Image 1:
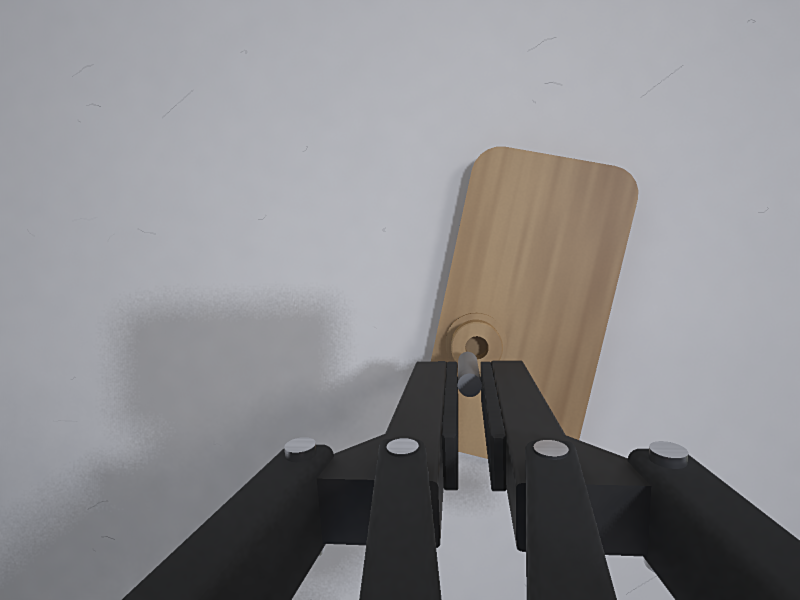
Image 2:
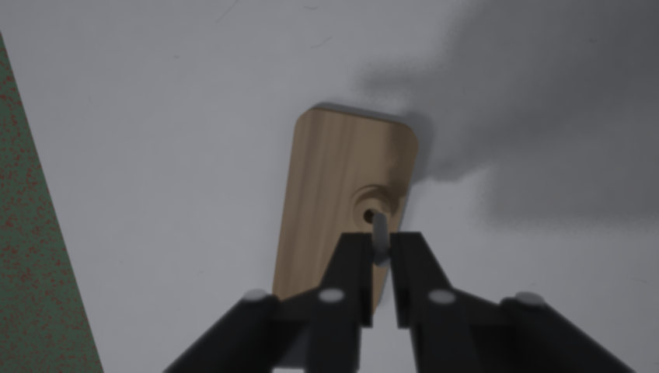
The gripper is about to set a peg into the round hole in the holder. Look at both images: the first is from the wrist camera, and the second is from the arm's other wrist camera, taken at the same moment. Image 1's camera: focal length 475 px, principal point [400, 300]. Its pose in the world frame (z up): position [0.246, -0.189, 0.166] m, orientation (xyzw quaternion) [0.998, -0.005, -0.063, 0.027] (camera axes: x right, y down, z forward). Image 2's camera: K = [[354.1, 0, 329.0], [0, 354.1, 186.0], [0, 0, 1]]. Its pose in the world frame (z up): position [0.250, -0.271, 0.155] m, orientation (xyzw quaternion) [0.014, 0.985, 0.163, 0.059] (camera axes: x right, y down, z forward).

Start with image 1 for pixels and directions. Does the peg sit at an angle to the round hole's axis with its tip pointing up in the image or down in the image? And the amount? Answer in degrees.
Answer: 0.0 degrees

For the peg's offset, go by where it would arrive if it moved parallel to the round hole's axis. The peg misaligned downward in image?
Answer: Yes

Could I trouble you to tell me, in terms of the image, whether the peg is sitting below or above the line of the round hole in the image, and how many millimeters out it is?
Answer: Below, 2.6 mm

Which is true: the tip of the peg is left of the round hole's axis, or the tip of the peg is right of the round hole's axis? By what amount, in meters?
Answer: 0.0029 m left
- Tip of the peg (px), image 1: [467, 360]
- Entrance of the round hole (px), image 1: [476, 347]
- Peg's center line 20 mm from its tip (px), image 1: [468, 375]
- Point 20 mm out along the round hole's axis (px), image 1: [479, 359]
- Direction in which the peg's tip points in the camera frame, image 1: [0.13, -0.05, 0.99]
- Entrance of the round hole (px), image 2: [371, 216]
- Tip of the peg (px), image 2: [379, 219]
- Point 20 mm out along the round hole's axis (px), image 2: [372, 238]
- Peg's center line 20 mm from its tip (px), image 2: [380, 243]
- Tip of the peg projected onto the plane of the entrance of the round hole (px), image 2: [379, 210]
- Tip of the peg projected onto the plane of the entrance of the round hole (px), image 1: [467, 355]

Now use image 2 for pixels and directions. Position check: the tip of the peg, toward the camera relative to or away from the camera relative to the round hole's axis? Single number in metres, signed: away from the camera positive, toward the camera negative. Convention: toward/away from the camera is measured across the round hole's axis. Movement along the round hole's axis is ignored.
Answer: -0.0025

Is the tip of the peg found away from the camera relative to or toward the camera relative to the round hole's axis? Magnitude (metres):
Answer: 0.0025 m toward
